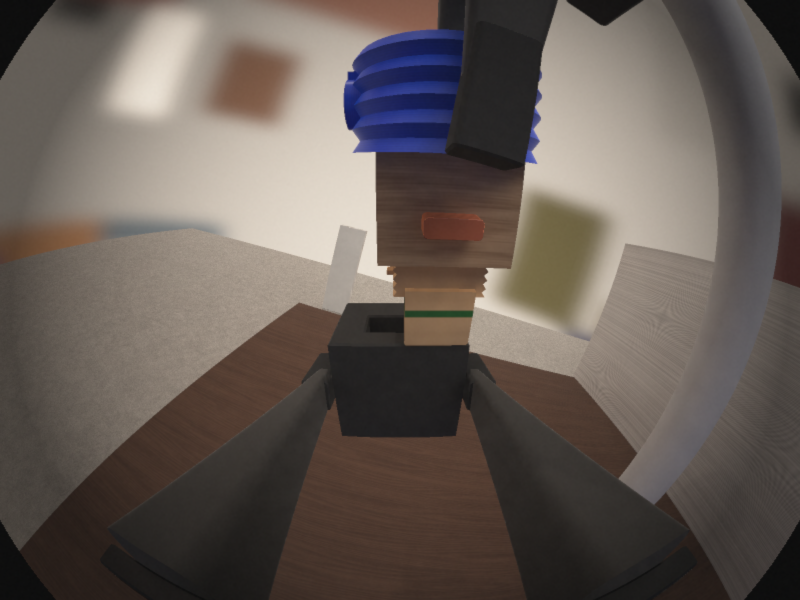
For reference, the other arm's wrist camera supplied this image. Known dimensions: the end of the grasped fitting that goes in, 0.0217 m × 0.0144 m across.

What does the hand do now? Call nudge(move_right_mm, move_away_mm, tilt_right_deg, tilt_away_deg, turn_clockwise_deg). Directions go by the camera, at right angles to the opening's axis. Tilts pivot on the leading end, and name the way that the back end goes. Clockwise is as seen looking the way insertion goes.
nudge(-14.8, 10.6, -1, 9, 0)
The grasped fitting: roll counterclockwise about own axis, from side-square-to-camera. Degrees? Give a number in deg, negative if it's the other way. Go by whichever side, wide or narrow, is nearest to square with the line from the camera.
9
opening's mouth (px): [395, 323]
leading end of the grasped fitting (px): [434, 333]
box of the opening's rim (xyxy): [365, 315, 424, 331]
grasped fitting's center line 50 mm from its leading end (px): [444, 189]
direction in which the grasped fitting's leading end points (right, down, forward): [-0.01, 0.87, 0.50]
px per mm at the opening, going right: 2.5
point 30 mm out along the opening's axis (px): [394, 247]
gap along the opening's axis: 1.3 mm
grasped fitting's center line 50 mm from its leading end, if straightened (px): [439, 188]
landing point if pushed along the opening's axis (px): [433, 336]
